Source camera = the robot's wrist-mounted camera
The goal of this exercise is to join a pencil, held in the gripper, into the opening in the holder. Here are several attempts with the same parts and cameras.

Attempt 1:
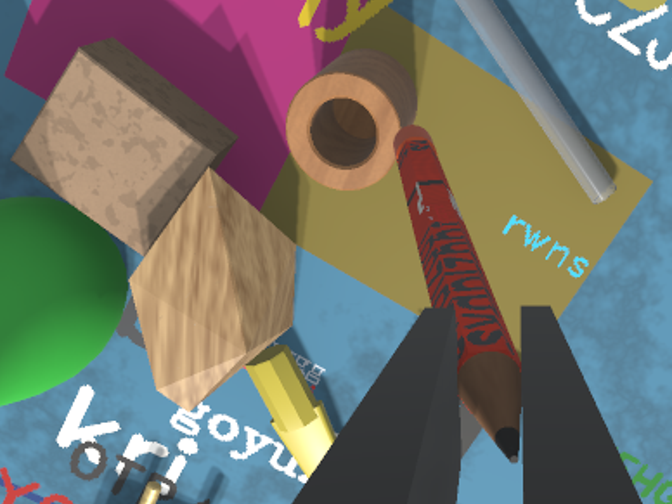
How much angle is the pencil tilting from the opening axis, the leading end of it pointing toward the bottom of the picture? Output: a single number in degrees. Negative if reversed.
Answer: -1

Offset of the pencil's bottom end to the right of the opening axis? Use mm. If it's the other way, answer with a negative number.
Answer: 16

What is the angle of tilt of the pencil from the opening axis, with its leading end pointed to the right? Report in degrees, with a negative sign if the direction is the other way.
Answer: -9
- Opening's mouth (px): (343, 132)
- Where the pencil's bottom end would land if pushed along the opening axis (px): (417, 132)

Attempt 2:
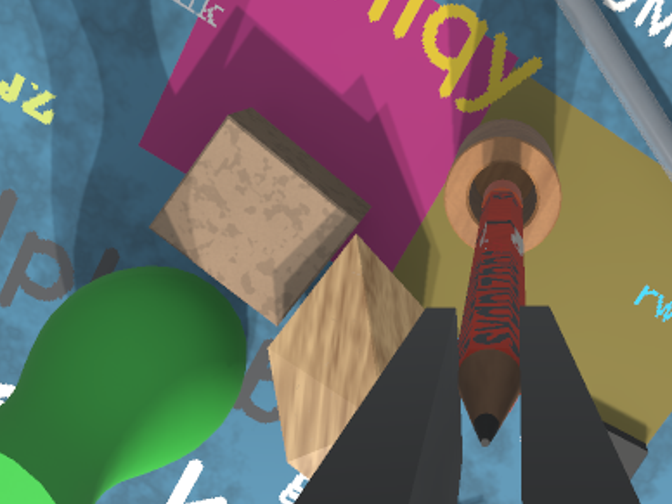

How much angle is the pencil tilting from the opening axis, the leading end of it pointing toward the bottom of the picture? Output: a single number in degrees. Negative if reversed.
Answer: 0

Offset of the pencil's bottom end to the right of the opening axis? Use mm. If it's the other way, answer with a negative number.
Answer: 0

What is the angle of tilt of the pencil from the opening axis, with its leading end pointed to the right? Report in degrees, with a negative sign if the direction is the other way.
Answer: 0
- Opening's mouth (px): (502, 198)
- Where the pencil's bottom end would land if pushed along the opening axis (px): (502, 198)

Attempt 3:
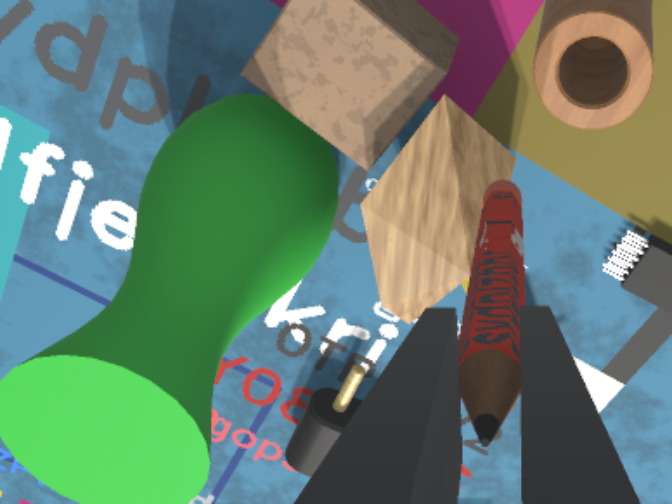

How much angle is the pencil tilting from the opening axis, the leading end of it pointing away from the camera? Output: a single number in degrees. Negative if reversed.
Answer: 20

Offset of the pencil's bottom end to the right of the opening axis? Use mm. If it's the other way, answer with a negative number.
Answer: -15

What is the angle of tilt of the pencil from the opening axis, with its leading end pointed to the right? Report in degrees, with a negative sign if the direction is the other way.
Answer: -3
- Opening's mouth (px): (592, 72)
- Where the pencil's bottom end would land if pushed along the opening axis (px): (509, 163)

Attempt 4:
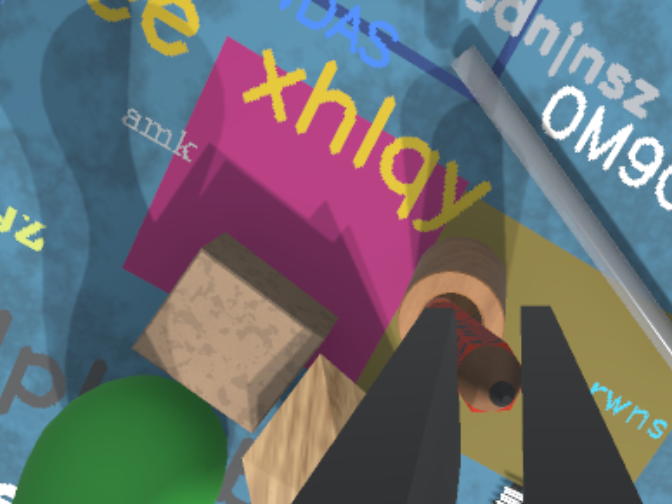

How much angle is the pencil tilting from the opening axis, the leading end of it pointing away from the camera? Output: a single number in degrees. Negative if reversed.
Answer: 13

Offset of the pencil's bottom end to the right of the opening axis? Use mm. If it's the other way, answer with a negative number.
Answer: -3

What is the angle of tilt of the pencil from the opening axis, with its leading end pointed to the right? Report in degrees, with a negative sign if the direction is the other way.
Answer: -4
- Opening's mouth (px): (451, 324)
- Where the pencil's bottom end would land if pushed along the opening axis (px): (444, 302)
